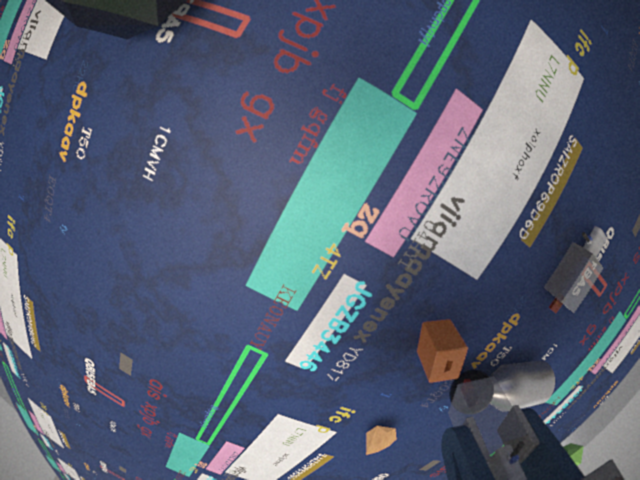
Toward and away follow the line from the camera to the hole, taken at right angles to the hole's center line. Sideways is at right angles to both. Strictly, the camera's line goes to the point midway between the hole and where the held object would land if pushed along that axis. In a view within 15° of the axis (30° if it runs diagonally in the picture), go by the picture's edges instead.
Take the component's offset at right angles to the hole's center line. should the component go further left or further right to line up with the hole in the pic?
further left
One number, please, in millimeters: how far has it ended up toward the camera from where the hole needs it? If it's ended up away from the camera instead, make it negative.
-2 mm
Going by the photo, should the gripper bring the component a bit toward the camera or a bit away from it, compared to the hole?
A bit toward the camera, 2 mm.
